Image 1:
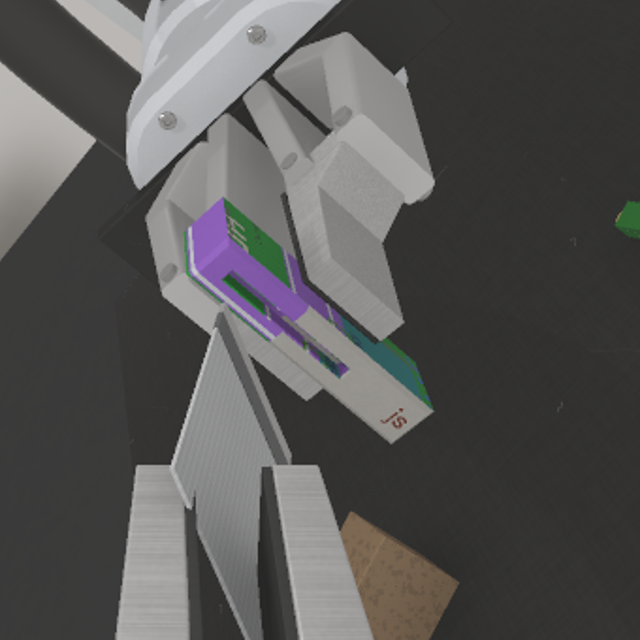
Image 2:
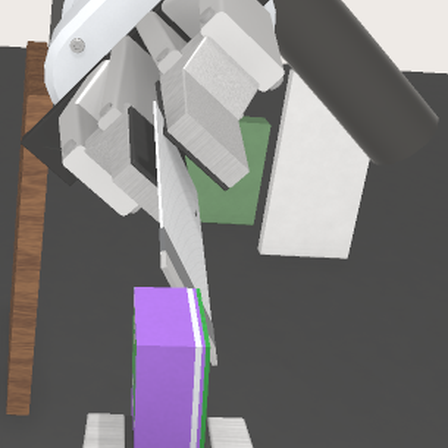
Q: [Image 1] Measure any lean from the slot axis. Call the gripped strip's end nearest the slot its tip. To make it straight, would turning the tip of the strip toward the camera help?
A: Yes

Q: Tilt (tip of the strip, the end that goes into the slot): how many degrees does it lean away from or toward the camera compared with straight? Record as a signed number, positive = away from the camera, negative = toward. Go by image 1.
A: 12°

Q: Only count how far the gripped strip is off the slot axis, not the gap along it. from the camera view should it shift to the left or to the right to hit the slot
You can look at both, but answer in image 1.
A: to the right

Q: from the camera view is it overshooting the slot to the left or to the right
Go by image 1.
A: to the left

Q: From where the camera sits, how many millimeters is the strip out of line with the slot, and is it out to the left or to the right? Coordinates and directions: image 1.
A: 7.0 mm, to the left

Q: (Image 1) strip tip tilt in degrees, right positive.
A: 9

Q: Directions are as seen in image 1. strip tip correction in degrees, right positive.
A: -9

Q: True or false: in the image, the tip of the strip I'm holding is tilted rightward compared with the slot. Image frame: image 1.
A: True

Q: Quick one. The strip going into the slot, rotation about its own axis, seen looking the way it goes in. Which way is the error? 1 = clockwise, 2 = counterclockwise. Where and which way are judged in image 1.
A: 1

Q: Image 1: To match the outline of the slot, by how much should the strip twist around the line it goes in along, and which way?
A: Anticlockwise, 22°.

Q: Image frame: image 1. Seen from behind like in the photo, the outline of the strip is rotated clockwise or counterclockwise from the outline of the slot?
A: clockwise

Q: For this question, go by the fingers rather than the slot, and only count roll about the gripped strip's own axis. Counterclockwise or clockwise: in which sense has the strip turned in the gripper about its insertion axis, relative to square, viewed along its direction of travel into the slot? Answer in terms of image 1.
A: Counterclockwise

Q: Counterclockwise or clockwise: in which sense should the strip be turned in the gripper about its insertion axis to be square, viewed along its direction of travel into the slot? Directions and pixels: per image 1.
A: Clockwise
